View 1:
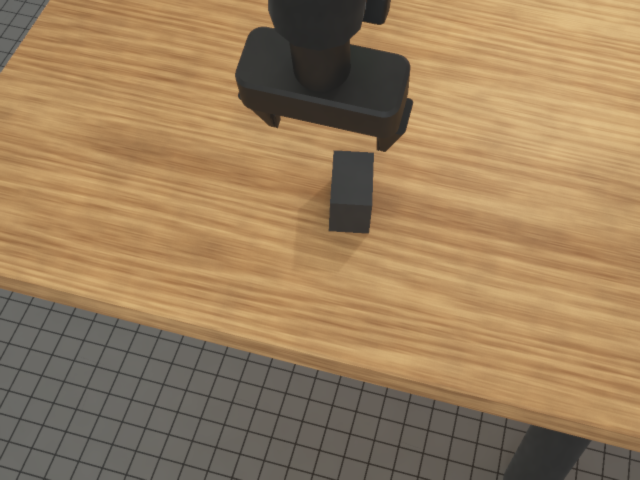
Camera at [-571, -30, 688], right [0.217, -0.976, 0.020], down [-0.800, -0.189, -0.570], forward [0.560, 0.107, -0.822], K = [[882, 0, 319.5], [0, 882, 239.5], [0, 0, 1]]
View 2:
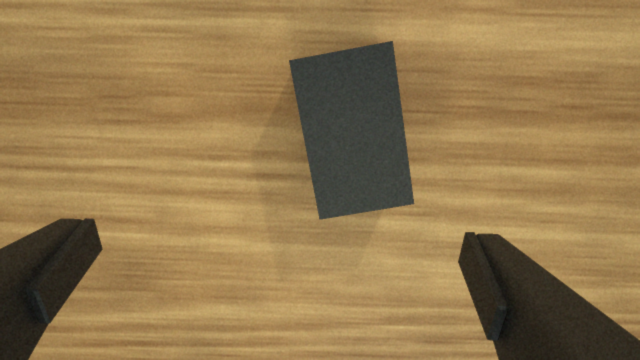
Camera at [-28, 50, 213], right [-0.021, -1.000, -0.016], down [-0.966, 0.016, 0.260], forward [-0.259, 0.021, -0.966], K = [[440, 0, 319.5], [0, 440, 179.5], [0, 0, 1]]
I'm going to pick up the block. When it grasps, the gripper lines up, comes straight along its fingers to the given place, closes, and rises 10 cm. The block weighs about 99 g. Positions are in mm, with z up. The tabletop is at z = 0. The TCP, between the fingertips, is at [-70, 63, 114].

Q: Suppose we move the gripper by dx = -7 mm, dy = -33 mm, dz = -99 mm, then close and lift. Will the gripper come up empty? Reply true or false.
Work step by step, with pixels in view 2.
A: Open fingertips: [278, 165] and [468, 171]
Their height above the table: 15 mm
Way in: clear.
The fingers overlap it by 32 mm from their tips.
Width at the pads: 42 mm
Once gripped, the pads press on it about 10° from head-on.
Weight: about 99 g
Center of mass: [351, 126]
The pads can hold that.
Answer: false

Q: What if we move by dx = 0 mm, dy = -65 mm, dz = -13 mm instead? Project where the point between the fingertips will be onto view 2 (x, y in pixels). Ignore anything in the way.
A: [525, 217]

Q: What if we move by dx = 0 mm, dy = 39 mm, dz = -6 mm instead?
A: [133, 232]

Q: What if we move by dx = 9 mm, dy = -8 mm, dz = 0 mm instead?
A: [310, 202]

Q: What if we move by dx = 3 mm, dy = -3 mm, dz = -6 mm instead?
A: [291, 220]

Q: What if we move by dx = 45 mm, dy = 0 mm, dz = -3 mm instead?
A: [272, 49]

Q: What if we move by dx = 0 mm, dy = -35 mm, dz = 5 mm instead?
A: [429, 246]

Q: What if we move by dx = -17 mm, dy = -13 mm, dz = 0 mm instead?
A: [332, 303]
